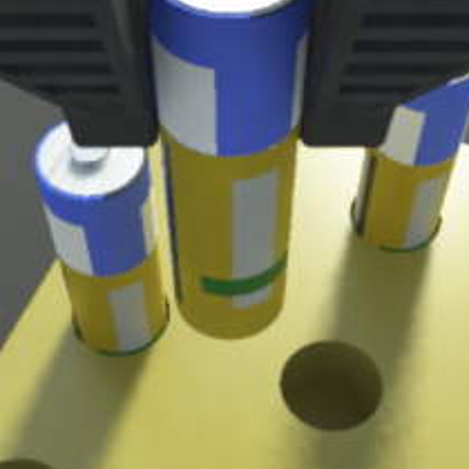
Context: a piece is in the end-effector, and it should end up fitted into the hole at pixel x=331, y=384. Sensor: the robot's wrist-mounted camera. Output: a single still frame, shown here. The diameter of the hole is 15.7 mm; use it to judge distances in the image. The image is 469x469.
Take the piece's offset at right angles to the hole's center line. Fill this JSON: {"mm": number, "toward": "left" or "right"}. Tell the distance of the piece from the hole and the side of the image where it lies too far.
{"mm": 15.2, "toward": "left"}
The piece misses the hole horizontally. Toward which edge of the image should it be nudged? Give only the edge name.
right
